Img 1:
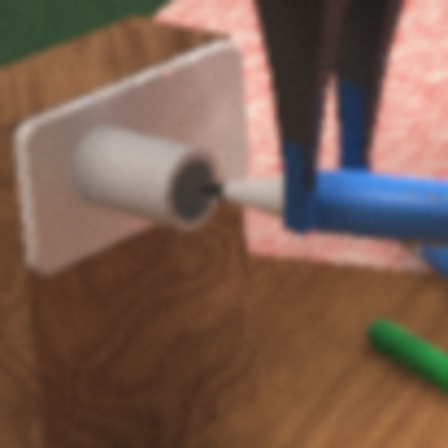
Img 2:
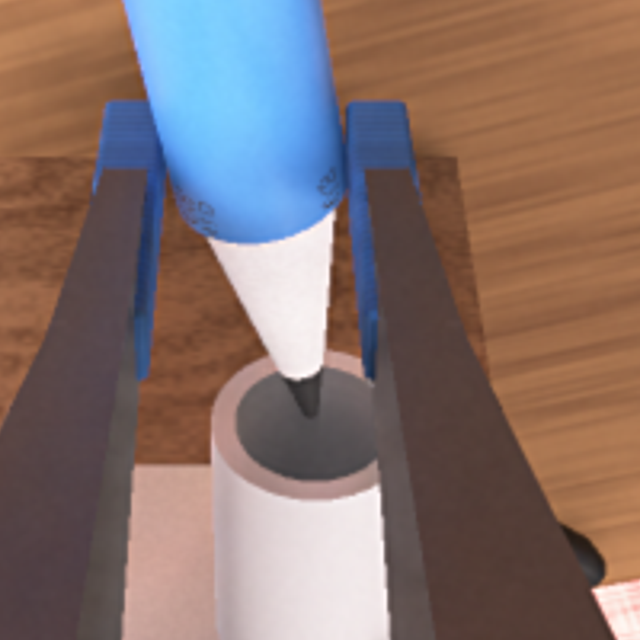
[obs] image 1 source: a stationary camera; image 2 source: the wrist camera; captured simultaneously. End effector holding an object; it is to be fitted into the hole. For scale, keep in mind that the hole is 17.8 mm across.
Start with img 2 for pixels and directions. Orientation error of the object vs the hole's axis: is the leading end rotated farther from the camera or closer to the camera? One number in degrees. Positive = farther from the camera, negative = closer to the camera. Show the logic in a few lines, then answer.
If it were straight, the object would be seen about 43° from end-on
It's seen about 40° from end-on
Its rear end leans 43 - 40 = 3° closer to the camera, so its leading end points farther from the camera
=> 3
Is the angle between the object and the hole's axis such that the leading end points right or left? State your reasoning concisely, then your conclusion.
Leading end at (310, 412)
50 mm back along its center line: (237, 65)
If it were straight, that would be at (321, 42)
The difference has a component of 83.4 px left
At about 10.75 px/mm, that's 83.4 / 10.75 = 7.8 mm
Its rear end leans asin(7.8 / 50) = 9° that way, so its leading end points right
=> right
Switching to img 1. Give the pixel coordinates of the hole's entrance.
(193, 190)
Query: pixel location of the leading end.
(200, 188)
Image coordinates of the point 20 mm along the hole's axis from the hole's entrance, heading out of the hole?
(250, 204)
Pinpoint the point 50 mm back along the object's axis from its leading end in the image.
(363, 205)
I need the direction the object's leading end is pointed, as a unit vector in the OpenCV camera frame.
[-0.76, 0.00, 0.65]
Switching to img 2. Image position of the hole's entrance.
(313, 421)
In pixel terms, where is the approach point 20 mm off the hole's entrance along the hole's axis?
(317, 291)
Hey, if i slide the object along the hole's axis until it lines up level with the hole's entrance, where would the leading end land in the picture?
(310, 427)
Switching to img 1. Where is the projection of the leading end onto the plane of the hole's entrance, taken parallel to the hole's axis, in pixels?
(194, 186)
